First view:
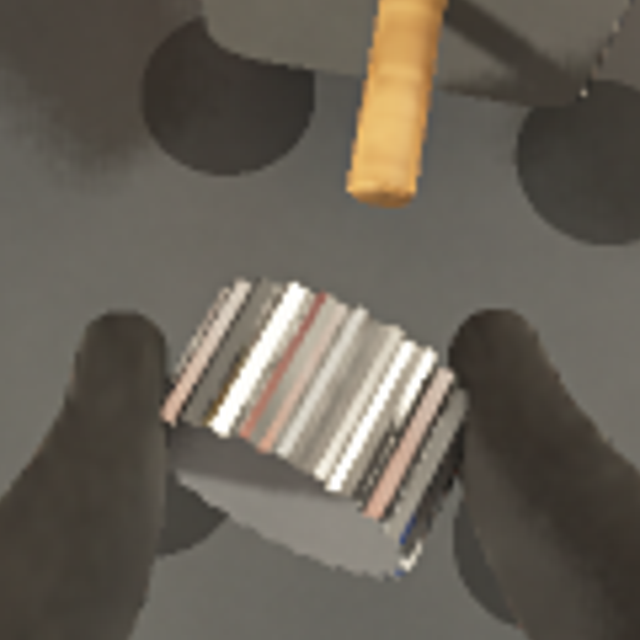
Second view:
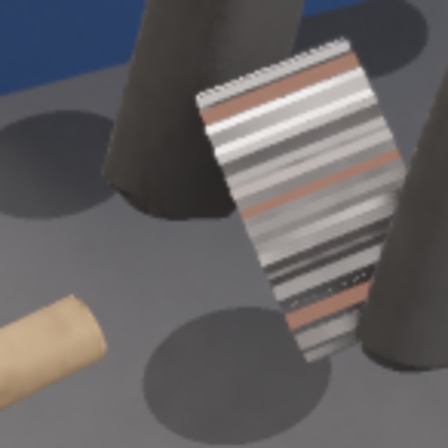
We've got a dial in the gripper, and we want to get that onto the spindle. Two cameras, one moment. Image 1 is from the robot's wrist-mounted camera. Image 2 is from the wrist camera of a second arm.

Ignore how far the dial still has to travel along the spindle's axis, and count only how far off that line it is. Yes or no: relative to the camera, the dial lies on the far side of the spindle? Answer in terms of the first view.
No
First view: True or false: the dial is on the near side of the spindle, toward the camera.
True
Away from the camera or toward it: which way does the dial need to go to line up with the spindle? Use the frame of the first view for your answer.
away
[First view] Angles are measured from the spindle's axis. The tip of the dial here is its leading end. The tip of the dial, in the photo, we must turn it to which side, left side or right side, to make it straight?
left
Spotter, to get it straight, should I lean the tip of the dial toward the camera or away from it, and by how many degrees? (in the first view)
Toward the camera, 12°
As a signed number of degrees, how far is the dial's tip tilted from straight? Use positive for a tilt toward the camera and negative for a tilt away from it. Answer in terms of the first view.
-12°
